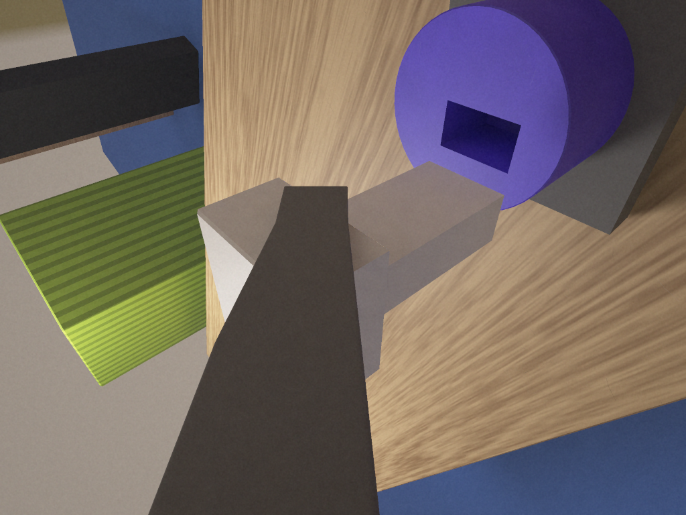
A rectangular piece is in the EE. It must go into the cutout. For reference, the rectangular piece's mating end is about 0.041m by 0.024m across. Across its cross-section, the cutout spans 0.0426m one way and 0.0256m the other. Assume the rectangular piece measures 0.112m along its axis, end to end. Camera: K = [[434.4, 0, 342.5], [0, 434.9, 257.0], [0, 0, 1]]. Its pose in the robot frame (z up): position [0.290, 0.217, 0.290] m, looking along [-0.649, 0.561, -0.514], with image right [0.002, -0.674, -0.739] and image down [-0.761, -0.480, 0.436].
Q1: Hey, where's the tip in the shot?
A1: (460, 199)
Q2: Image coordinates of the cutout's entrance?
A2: (477, 136)
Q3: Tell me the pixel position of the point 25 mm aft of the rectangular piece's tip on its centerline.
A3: (424, 219)
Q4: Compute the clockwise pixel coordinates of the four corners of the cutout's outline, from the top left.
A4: (447, 100), (521, 125), (507, 173), (440, 145)
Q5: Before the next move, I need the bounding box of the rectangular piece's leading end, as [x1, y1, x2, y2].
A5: [423, 160, 504, 240]
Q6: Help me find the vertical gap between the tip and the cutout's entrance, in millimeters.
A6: 37.0
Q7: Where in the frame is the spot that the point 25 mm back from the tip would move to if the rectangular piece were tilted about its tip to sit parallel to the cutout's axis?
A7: (425, 220)
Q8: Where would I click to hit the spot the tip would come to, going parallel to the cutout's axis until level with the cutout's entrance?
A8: (503, 173)
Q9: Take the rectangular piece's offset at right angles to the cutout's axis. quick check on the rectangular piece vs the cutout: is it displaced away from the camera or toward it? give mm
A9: toward the camera, 3.5 mm
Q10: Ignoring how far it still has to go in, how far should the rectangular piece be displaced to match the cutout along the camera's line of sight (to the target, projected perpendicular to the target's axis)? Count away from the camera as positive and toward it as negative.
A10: +3.5 mm
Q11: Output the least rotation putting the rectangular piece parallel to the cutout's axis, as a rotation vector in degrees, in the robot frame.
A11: [1, 0, 0]
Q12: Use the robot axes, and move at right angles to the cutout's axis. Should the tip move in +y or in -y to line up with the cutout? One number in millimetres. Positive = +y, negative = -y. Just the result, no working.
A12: 19.1
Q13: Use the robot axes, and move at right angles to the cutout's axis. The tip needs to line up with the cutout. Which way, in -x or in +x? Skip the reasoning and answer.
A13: +x
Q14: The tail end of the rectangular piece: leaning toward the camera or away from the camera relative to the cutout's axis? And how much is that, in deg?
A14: 0.7° away
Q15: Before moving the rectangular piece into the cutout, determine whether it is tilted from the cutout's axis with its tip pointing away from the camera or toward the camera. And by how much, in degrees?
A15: 0.7° toward
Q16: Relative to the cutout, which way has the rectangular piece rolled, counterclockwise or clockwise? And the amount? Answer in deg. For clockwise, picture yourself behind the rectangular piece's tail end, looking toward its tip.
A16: 0.6° counterclockwise
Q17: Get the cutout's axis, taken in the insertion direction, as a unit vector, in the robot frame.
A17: [0.00, 0.00, -1.00]
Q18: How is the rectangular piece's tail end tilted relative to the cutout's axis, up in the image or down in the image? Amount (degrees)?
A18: 1.3° up
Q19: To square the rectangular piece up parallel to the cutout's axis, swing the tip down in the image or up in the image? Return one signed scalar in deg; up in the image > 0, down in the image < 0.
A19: 1.3
